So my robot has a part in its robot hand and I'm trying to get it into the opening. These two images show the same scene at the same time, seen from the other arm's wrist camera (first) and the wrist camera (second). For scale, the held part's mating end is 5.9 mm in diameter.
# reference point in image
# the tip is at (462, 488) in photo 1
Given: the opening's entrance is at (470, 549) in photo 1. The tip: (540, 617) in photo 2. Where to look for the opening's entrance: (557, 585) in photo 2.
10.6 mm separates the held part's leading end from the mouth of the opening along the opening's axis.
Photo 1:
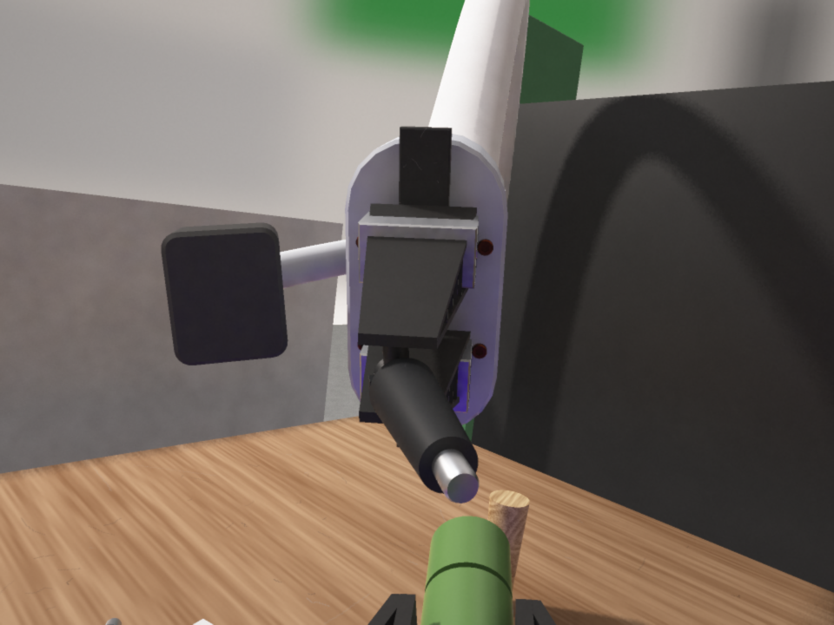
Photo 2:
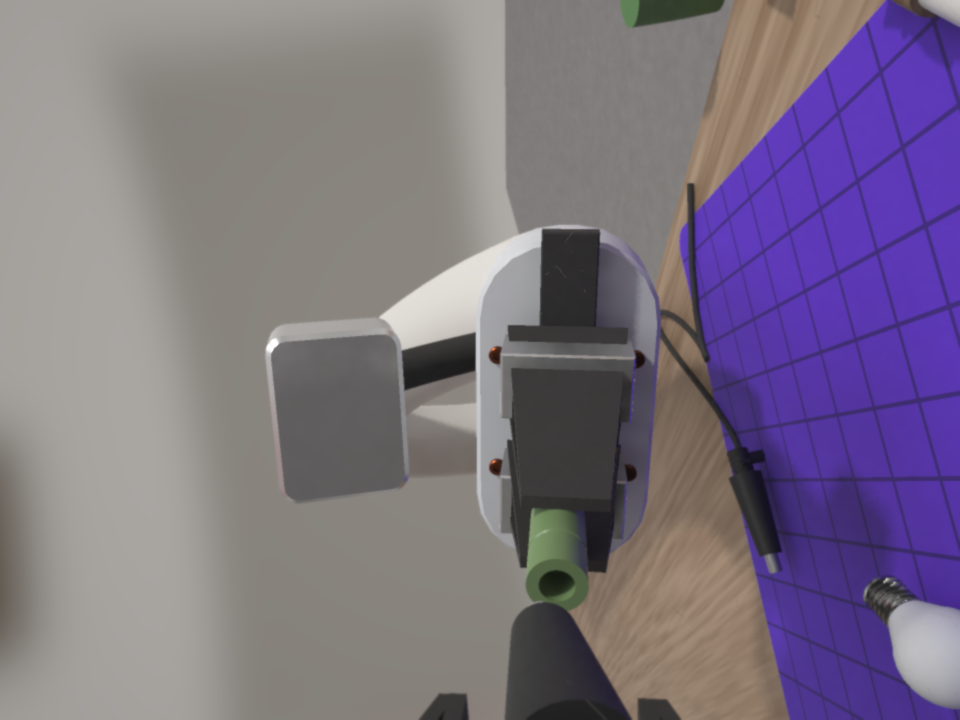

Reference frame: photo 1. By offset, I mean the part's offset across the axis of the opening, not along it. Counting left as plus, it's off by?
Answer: 1.5 mm

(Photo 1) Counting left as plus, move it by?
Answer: -1.5 mm

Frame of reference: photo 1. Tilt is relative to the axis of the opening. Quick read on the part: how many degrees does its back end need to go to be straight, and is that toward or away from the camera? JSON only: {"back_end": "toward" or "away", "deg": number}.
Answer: {"back_end": "toward", "deg": 7}

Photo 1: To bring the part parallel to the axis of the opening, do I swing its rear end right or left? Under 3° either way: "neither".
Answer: right

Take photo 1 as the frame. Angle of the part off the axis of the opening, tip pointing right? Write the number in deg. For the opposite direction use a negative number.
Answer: 19

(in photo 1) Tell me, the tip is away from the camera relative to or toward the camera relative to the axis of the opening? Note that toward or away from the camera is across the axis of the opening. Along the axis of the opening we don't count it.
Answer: toward

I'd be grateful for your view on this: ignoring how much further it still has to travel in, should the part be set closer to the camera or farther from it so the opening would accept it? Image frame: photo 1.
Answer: farther
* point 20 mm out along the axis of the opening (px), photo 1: (473, 469)
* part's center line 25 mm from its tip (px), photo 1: (425, 426)
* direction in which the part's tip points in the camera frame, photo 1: [0.22, 0.21, -0.95]
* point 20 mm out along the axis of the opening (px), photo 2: (555, 666)
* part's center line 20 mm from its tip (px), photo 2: (552, 668)
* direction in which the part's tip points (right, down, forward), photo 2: [0.00, 0.00, 1.00]
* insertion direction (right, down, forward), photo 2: [0.11, -0.32, 0.94]
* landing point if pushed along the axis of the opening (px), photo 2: (542, 578)
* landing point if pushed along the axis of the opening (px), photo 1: (460, 533)
